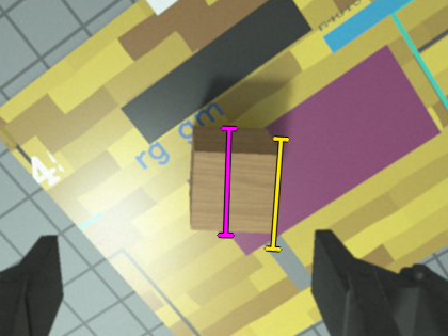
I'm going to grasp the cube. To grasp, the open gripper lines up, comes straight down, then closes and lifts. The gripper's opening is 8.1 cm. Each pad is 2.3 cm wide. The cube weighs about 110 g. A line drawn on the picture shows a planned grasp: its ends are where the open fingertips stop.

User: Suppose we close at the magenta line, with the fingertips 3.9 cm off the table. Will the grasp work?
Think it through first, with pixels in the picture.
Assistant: Open fingertips: (225, 235) and (229, 128)
Way in: clear.
The fingers overlap it by 1.7 cm from their tips.
Width at the pads: 5.6 cm
Once gripped, the pads press on it head-on.
Weight: about 110 g
Center of mass: (230, 176), 0.3 cm horizontally from the middle of where it's gripped
The pads can hold that.
Answer: Yes.
